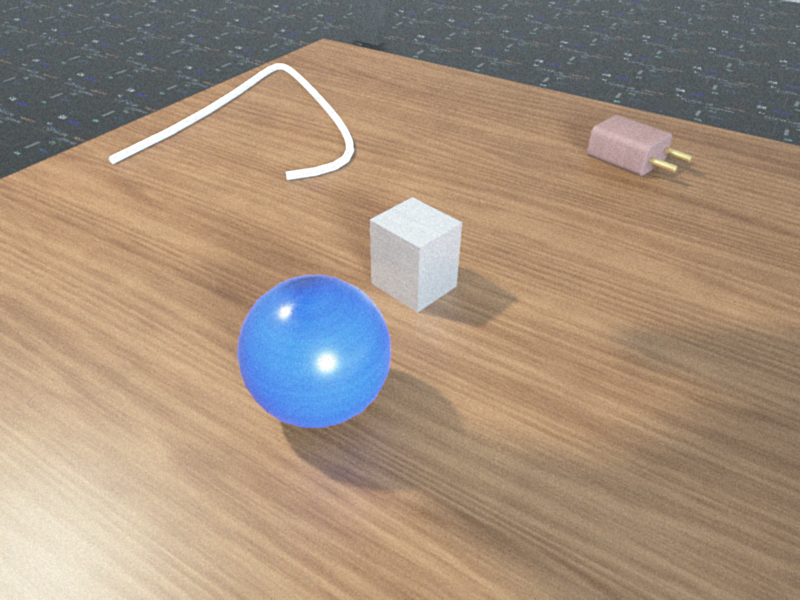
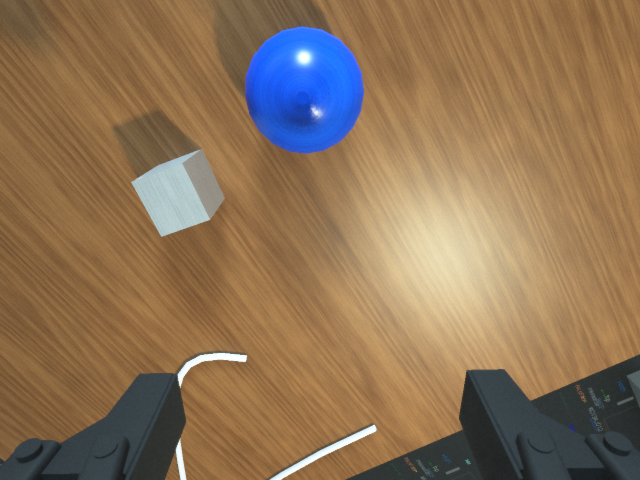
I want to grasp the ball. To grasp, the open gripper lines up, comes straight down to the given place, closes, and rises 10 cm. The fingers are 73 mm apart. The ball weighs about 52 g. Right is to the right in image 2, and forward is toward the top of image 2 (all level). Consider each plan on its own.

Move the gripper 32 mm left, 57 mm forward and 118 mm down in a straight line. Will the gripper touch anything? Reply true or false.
true

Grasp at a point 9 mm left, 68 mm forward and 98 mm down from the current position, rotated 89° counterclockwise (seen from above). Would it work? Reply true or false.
false

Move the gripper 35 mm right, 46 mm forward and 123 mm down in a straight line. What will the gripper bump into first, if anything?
The ball
